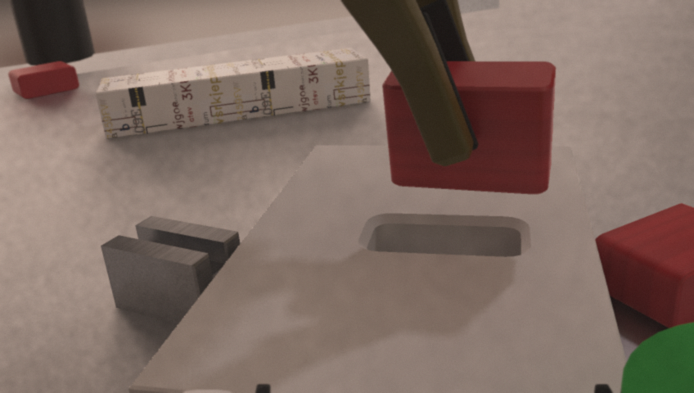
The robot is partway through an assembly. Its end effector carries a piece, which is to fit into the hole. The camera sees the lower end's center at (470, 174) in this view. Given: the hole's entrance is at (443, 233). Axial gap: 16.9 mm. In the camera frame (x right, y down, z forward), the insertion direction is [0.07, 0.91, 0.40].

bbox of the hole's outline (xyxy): [363, 216, 522, 253]
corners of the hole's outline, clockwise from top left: (376, 216), (520, 220), (522, 253), (363, 246)
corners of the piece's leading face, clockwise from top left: (405, 156), (548, 163), (544, 195), (391, 185)
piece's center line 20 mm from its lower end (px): (468, 92)
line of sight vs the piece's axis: 60°
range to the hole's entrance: 16.2 cm
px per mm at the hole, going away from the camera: 1.9
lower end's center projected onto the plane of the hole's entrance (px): (470, 241)
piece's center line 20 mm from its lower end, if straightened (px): (470, 88)

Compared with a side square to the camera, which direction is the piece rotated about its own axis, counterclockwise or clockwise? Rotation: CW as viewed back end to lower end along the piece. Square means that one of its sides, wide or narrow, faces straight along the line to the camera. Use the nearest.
clockwise

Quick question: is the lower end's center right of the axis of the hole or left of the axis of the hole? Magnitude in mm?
right, 6.2 mm

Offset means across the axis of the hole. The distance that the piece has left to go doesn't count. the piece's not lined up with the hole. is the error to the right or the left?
to the right

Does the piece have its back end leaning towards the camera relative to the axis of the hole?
yes

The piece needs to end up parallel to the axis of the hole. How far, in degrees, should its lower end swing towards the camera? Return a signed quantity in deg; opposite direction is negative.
8

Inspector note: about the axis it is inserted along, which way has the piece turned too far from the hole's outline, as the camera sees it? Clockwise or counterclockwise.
clockwise

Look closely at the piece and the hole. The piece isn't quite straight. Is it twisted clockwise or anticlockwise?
clockwise

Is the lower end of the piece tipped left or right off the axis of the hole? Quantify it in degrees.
right, 1°

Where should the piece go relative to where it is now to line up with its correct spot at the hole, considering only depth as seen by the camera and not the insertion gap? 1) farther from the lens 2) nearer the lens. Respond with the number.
1

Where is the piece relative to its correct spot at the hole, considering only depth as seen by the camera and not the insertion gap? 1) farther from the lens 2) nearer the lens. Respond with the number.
2
